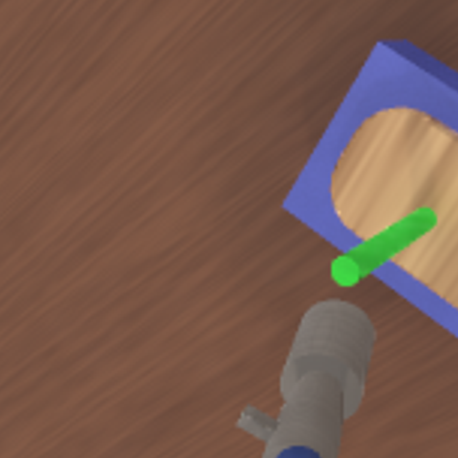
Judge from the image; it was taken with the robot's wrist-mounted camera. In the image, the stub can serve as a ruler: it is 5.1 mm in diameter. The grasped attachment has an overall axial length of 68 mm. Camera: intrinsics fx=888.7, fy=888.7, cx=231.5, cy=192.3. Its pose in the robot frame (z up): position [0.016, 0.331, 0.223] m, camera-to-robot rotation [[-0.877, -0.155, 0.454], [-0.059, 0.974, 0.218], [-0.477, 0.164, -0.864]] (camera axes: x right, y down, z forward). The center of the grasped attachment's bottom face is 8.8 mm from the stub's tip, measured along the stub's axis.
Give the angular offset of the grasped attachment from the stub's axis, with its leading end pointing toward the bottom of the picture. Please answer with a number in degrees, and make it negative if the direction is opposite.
-12.3
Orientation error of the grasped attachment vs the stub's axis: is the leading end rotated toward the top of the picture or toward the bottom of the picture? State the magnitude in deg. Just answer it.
12.3° up
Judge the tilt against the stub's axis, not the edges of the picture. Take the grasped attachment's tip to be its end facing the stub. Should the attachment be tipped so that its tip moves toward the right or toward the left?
Its tip should move toward the right.
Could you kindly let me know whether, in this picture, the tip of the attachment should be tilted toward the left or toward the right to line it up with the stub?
The tip should be tilted toward the right.
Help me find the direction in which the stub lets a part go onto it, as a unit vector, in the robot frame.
[0.00, 0.00, -1.00]
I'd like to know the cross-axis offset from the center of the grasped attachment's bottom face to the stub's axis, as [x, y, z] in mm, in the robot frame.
[2.9, -7.3, 0.0]
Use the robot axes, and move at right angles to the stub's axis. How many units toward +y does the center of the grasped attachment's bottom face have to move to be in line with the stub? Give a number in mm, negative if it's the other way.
-7.3
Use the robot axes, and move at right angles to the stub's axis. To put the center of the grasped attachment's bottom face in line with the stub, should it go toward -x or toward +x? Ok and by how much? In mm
2.9 mm +x
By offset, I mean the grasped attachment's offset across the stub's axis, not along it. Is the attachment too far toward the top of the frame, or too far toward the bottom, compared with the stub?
Too far toward the bottom
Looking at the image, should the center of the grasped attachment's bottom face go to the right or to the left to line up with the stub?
left
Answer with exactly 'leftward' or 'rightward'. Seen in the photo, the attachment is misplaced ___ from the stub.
rightward
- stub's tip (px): x=345, y=271
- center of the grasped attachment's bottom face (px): x=337, y=331
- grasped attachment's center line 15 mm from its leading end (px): x=321, y=386
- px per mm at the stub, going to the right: 5.7
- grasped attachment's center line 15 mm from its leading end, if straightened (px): x=298, y=362
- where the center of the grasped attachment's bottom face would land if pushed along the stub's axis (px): x=357, y=316
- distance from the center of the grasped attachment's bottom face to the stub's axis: 7.8 mm
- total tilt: 17.9°
